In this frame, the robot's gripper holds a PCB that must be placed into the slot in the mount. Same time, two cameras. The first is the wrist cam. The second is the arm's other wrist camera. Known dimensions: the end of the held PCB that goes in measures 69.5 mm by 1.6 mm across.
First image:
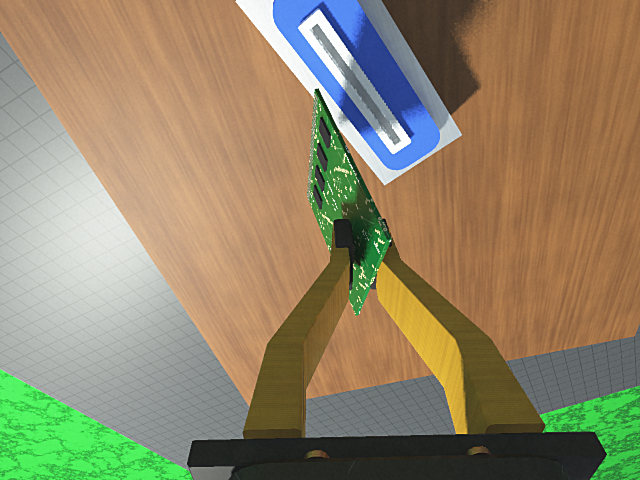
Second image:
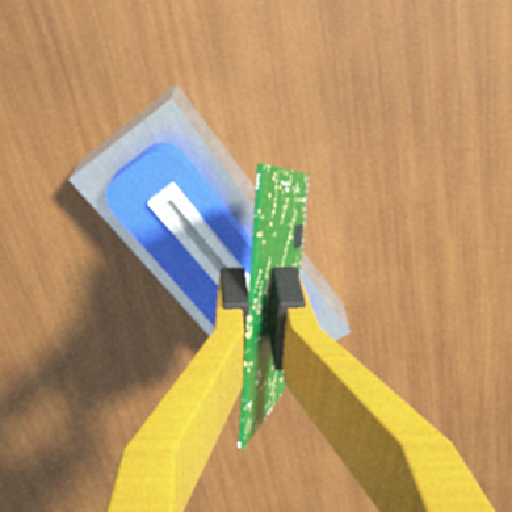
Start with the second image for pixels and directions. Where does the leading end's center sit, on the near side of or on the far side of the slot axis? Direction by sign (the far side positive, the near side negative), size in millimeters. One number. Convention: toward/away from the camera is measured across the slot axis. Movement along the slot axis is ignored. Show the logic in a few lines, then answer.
The second image: leading end at (298, 279), slot at (224, 271)
The first image: leading end at (311, 150), slot at (360, 90)
Let g be the gap along the axis, d the offset away from the second image's camera, and s the offset to the right in the second image
s ≈ 26.5 mm
In the second image it looks 2.0 mm out along the axis: 0.48 g + 0.87 d - 0.1 s = 2.0
In the first image it looks 14.9 mm out along the axis: 0.39 g - 0.88 d - 0.28 s = 14.9
Solving: g = 30.9 mm, d = -11.7 mm
Answer: -11.7
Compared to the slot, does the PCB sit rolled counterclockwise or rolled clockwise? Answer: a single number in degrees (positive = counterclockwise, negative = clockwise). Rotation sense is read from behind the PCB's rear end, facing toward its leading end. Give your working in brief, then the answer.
Across its leading end, its midline runs from (290, 374) to (306, 178)
Matched to the slot, that would run from (350, 363) to (246, 195)
So it's rolled about 37° clockwise
Answer: -37
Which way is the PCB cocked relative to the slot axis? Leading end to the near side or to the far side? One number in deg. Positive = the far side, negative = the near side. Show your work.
Leading end at (298, 279)
50 mm back along its center line: (265, 301)
If it were straight, that would be at (313, 369)
The difference has a component of 59.7 px to the near side
At about 3.09 px/mm, that's 59.7 / 3.09 = 19.3 mm
Its rear end leans asin(19.3 / 50) = 23° that way, so its leading end points to the far side
Answer: 23
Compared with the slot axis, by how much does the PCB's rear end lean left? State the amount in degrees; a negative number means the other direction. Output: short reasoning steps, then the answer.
Leading end at (298, 279)
50 mm back along its center line: (265, 301)
If it were straight, that would be at (313, 369)
The difference has a component of 44.2 px left
At about 3.78 px/mm, that's 44.2 / 3.78 = 11.7 mm
Its rear end leans asin(11.7 / 50) = 14° that way, so its leading end points right
Answer: 14
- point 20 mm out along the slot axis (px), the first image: (366, 107)
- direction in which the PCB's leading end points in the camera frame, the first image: [-0.34, -0.84, 0.43]
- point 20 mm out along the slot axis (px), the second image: (223, 297)
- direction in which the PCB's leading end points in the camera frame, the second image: [0.31, -0.15, 0.94]
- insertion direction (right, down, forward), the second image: [0.04, -0.52, 0.85]
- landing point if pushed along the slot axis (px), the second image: (291, 239)
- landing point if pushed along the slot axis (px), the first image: (308, 120)
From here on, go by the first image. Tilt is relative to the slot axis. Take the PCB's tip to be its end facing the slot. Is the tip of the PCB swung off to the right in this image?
No.
